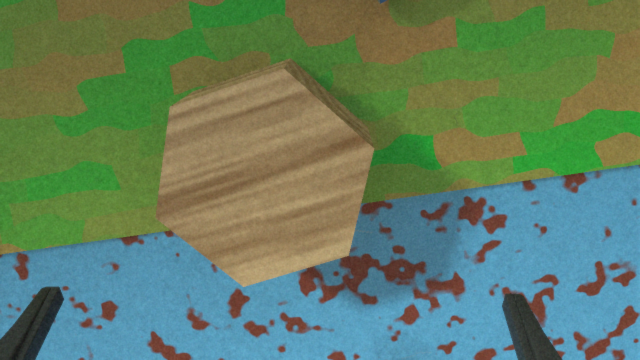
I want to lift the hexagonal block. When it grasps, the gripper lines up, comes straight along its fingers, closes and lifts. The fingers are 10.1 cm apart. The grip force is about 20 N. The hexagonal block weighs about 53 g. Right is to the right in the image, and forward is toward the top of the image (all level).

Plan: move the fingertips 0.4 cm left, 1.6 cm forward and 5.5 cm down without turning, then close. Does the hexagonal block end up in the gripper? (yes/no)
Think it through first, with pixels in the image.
Open fingertips: (120, 161) and (443, 165)
Their height above the table: 1.5 cm
Way in: clear.
The fingers overlap it by 1.6 cm from their tips.
Width at the pads: 6.0 cm
Once gripped, the pads press on it about 10° from head-on.
Weight: about 53 g
Center of mass: (267, 169)
The pads can hold that.
Answer: yes

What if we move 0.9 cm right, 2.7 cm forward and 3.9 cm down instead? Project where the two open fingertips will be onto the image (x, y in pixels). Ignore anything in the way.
(142, 138) and (503, 143)

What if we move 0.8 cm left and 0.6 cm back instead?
(34, 316) and (467, 323)
